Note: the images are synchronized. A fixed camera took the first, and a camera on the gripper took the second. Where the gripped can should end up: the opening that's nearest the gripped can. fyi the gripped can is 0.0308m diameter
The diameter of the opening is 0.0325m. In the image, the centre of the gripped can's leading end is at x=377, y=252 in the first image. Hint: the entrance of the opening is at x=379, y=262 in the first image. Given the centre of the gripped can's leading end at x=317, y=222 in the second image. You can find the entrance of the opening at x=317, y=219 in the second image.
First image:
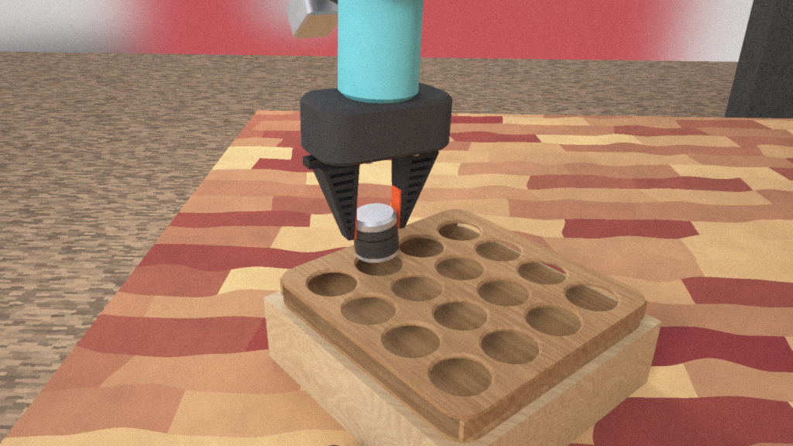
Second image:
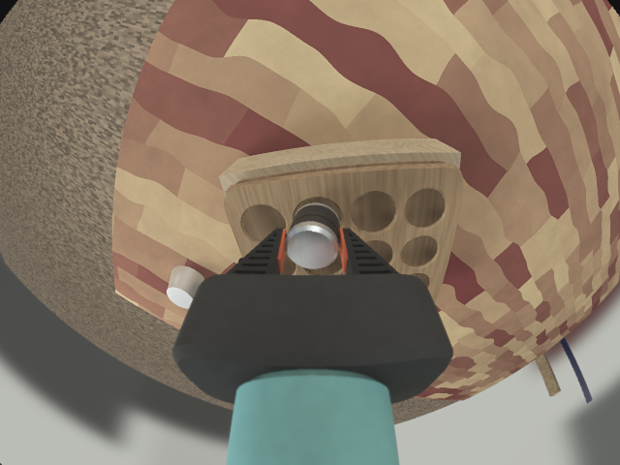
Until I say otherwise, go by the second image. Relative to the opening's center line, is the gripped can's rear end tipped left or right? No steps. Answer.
left
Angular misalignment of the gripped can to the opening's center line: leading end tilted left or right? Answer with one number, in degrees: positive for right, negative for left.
5.3
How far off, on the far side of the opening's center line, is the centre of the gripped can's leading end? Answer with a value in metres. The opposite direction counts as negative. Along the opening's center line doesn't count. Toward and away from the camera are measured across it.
-0.002
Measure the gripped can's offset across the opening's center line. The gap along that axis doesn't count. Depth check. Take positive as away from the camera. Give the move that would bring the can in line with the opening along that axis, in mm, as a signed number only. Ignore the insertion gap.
+2
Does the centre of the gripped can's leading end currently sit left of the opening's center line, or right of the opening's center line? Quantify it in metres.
0.000 m
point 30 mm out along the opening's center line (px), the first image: x=379, y=223
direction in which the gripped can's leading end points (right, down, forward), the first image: [0.07, 0.87, 0.49]
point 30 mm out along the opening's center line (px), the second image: x=316, y=245
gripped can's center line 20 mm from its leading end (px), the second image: x=313, y=239
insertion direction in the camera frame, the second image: [0.04, -0.58, 0.81]
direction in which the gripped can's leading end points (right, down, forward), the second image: [0.13, -0.58, 0.81]
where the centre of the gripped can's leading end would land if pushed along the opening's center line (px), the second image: x=317, y=217
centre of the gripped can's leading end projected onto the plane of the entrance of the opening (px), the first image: x=377, y=261
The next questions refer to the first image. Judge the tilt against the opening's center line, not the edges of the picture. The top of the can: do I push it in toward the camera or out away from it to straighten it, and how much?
Out away from the camera, 2.5 degrees
